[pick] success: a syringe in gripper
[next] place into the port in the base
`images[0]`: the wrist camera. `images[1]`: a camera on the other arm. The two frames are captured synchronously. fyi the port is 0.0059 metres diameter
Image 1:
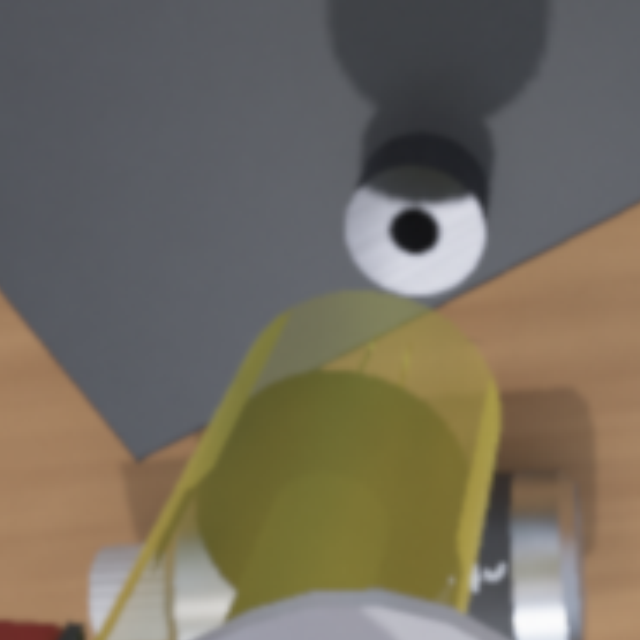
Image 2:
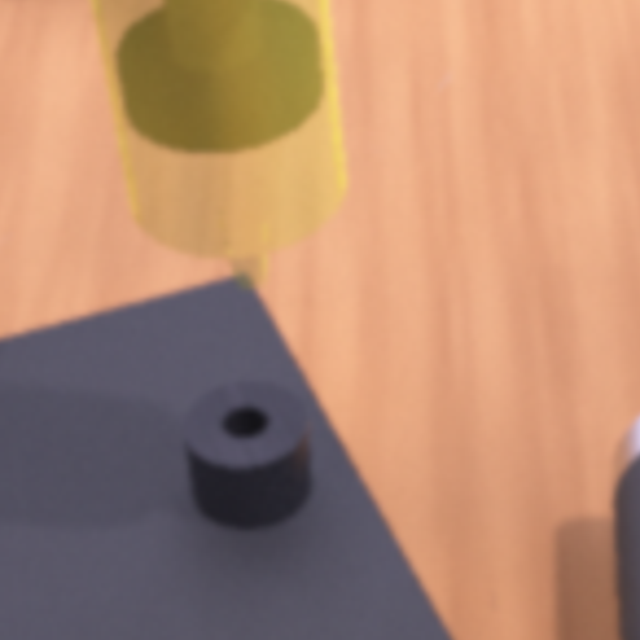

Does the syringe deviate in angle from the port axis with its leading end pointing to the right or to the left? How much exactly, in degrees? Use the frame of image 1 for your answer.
3 deg right
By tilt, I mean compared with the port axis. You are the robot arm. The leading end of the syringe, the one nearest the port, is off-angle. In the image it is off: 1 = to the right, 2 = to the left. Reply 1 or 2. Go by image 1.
1
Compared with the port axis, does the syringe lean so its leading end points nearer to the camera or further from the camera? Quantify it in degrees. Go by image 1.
1 deg further
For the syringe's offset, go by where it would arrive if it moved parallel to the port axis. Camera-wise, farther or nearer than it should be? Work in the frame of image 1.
Farther
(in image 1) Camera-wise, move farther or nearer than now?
Nearer
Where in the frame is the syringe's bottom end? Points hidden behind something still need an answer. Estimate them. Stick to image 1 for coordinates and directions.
(390, 348)
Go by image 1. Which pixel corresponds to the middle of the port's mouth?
(414, 231)
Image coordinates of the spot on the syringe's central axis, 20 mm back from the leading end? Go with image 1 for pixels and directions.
(355, 449)
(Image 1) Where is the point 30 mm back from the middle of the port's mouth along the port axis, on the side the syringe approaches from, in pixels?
(383, 358)
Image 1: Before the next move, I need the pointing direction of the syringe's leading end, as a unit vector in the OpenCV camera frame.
[0.06, -0.44, 0.90]
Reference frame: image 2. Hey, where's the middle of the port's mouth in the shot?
(245, 422)
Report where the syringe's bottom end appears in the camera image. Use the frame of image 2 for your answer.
(251, 277)
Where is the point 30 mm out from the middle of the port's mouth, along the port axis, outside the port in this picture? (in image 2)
(224, 228)
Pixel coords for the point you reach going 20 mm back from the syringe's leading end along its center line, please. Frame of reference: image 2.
(230, 138)
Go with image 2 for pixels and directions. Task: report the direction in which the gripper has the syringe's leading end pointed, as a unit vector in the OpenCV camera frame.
[0.07, 0.75, 0.66]
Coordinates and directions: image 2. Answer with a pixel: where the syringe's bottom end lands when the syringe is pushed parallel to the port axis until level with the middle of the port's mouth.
(265, 425)
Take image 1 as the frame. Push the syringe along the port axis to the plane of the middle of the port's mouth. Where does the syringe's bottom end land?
(414, 252)
